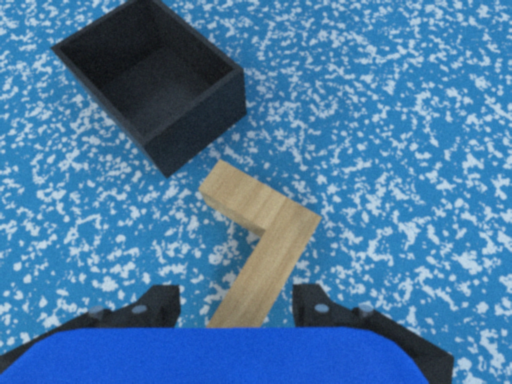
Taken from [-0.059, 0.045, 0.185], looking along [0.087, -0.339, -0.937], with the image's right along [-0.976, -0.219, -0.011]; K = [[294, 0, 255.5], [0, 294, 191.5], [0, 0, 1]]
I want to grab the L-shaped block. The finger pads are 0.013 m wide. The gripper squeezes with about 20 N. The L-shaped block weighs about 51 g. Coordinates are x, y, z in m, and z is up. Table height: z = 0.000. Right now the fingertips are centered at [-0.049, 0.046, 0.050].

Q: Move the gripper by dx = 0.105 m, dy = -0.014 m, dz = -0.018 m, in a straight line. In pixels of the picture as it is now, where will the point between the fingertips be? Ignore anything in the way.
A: [54, 225]

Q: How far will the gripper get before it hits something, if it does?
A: All the way
